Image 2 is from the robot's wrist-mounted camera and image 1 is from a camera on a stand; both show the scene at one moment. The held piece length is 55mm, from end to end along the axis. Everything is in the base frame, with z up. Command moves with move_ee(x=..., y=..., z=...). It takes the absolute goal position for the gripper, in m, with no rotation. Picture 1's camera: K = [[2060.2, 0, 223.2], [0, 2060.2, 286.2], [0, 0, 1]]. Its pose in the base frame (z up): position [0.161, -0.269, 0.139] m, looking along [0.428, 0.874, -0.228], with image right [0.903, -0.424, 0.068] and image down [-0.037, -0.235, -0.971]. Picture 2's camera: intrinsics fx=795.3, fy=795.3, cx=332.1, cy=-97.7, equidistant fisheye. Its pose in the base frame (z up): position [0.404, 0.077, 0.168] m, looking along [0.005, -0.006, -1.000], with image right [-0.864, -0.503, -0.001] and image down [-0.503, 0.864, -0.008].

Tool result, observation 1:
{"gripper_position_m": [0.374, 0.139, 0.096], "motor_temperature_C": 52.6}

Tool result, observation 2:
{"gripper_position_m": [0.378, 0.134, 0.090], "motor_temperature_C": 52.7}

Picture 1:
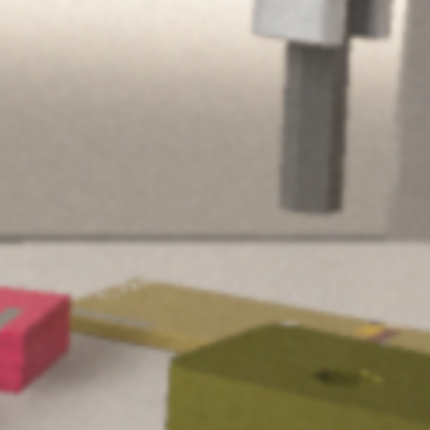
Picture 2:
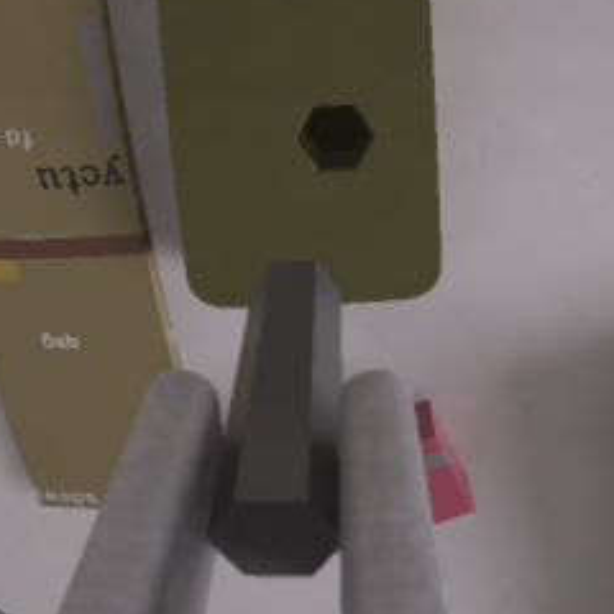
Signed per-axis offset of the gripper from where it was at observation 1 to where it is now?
[0.004, -0.005, -0.006]
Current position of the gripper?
[0.378, 0.134, 0.090]
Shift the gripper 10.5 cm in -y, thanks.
move_ee(x=0.378, y=0.029, z=0.090)
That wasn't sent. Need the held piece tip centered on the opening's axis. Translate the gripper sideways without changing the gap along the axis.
move_ee(x=0.381, y=0.116, z=0.090)
